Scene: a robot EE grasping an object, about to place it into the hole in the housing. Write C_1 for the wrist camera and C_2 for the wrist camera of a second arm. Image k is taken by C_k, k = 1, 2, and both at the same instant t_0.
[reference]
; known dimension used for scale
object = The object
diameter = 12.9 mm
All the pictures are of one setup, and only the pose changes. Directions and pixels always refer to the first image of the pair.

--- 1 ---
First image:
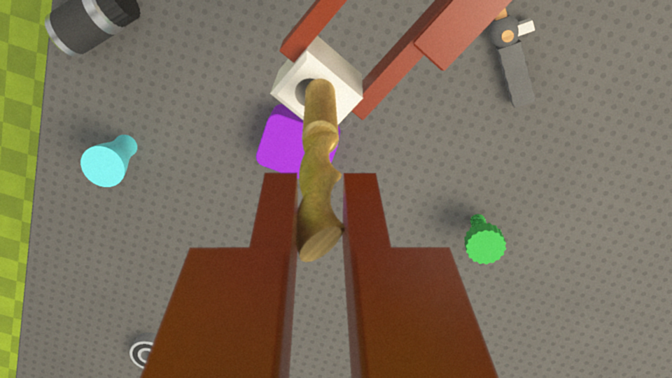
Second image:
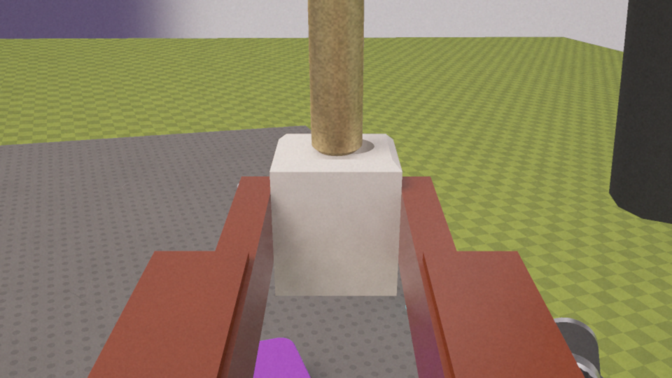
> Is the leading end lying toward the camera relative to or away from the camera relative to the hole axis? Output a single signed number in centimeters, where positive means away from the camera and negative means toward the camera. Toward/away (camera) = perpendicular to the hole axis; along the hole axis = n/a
-0.1
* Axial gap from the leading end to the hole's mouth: 0.1 cm

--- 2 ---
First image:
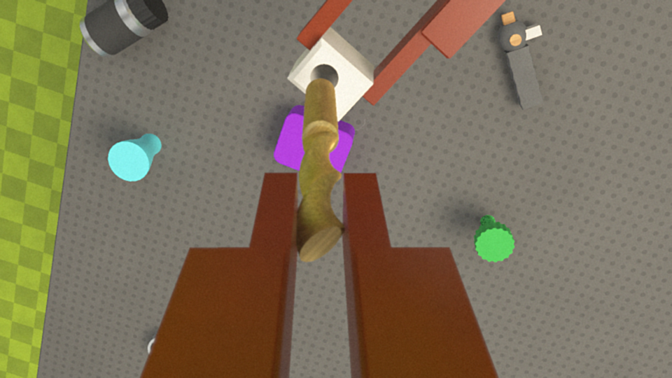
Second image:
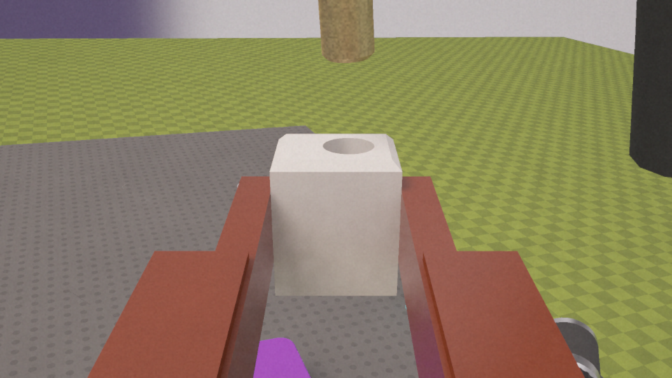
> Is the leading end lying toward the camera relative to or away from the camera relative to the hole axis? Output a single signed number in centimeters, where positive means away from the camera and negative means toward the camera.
0.0
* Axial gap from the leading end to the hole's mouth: 2.3 cm

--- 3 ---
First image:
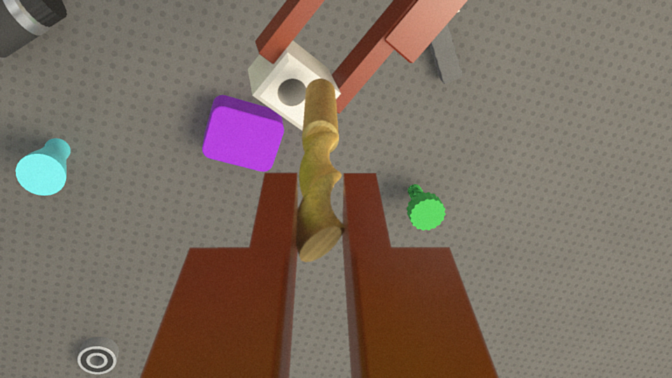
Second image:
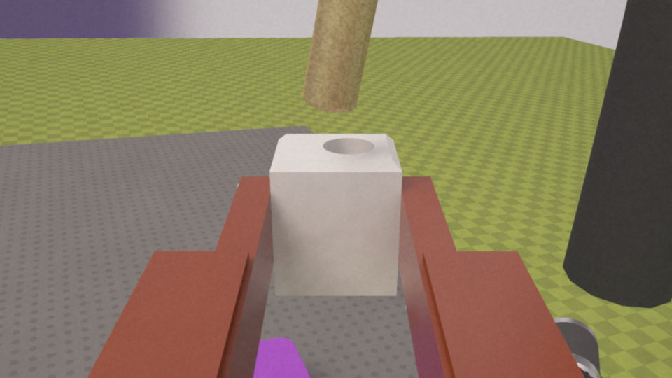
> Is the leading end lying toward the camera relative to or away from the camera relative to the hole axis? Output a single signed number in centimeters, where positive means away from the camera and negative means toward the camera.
-0.1
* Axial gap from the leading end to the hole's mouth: 1.3 cm
